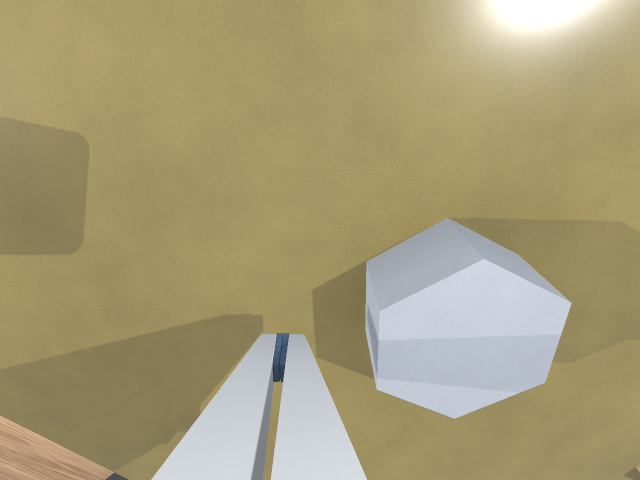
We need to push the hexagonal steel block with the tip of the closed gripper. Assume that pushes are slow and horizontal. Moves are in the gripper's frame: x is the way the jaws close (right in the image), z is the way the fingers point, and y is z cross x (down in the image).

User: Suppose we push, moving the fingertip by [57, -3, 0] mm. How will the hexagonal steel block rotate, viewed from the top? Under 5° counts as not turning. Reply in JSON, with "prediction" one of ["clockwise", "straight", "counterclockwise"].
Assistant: {"prediction": "straight"}
